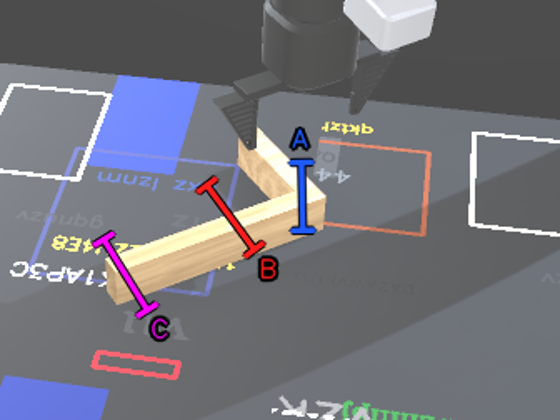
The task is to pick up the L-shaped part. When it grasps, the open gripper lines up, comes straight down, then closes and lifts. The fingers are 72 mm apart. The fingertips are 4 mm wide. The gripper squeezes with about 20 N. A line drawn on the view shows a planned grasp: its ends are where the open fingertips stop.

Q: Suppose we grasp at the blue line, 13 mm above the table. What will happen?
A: It slips out as the fingers close.
